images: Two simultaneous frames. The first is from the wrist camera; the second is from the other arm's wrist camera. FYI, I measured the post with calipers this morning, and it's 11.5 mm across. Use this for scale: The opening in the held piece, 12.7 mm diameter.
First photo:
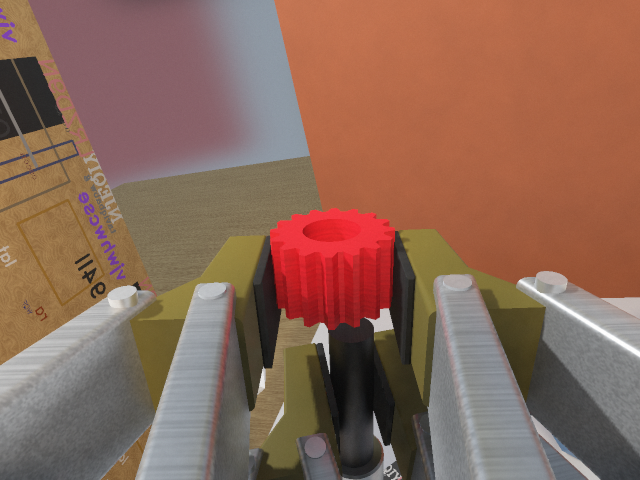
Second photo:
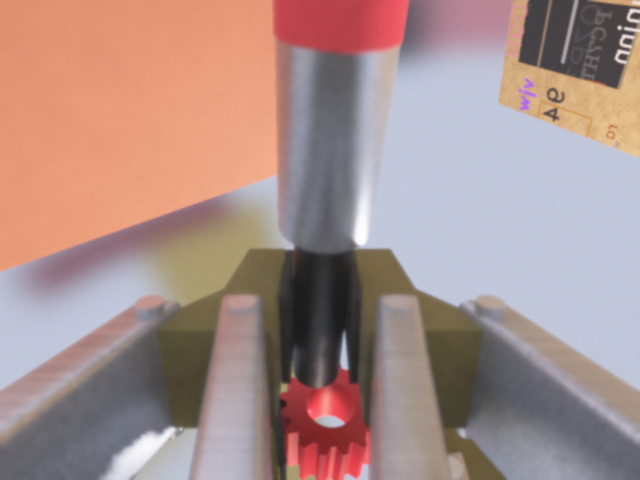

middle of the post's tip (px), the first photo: [351, 328]
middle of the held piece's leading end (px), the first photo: [334, 294]
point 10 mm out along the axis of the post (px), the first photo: [350, 293]
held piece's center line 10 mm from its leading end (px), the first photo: [332, 256]
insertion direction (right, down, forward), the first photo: [0.05, 0.91, 0.41]
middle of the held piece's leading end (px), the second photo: [331, 403]
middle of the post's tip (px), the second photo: [316, 367]
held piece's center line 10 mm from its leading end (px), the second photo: [328, 424]
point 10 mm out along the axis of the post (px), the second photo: [314, 391]
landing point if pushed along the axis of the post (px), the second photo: [334, 376]
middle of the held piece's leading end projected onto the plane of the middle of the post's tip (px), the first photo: [335, 336]

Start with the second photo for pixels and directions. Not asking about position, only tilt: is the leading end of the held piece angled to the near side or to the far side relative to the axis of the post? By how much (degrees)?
0°

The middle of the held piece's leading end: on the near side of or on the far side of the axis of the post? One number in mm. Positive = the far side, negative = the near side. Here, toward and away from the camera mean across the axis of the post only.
-2

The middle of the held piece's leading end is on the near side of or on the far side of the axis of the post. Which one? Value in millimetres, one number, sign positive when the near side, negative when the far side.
2

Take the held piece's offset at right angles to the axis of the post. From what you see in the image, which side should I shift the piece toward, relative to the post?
The left

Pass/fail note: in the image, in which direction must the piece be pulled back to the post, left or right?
Left
